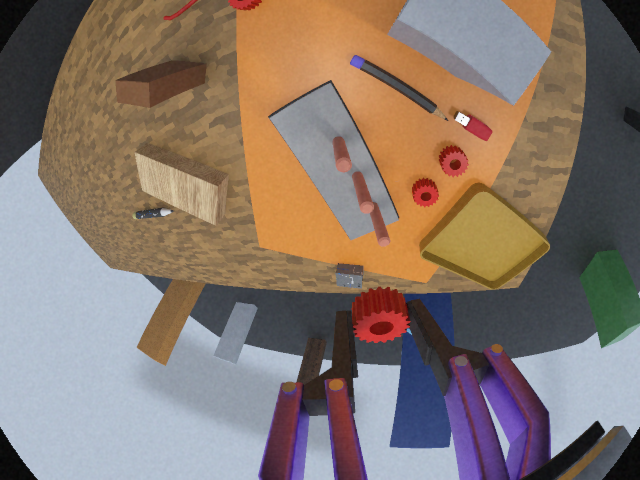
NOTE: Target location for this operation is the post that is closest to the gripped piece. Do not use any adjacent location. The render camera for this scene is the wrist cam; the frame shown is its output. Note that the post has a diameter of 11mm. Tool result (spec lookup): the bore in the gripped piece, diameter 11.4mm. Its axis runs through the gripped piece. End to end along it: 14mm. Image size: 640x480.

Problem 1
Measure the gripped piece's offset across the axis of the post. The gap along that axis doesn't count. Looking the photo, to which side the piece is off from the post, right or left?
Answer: Left

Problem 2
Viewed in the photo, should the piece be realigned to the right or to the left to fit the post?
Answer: Right

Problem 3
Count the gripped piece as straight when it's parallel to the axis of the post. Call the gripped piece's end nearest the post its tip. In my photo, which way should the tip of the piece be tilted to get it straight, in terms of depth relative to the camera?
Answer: Toward the camera
